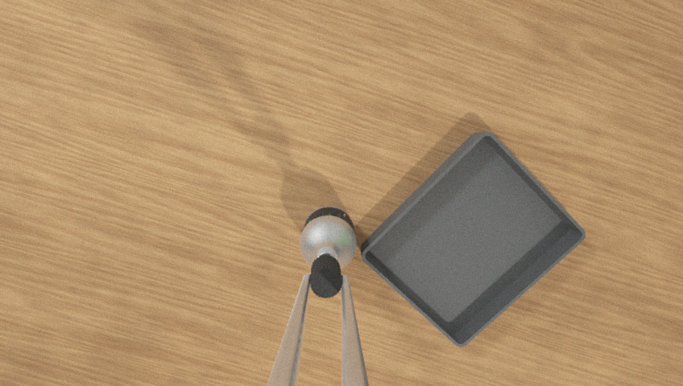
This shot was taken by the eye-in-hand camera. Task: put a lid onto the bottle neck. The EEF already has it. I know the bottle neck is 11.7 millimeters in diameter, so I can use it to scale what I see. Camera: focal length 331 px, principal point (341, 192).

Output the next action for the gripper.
Tilt the lid's back end 3 degrees left, pivoting on its leading end. Then guide it straight on.
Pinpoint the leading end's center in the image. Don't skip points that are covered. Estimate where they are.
(325, 268)
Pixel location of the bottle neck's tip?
(326, 261)
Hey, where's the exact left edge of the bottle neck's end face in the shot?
(316, 261)
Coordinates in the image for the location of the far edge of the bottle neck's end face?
(325, 270)
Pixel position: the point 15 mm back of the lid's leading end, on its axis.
(326, 280)
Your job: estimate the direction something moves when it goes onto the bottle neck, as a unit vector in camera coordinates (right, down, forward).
[-0.01, -0.17, 0.98]
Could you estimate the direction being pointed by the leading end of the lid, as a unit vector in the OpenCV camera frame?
[-0.06, -0.19, 0.98]
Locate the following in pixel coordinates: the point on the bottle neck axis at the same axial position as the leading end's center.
(325, 268)
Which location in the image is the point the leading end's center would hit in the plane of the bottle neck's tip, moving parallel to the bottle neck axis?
(326, 261)
